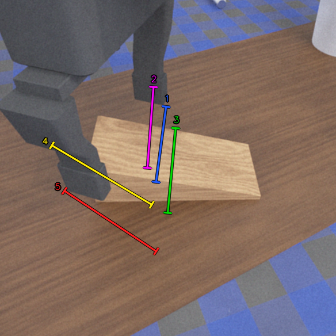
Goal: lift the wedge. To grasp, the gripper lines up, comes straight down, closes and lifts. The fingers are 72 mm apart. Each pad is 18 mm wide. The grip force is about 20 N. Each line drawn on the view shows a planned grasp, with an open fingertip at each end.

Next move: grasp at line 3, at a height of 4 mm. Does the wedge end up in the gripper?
Yes.
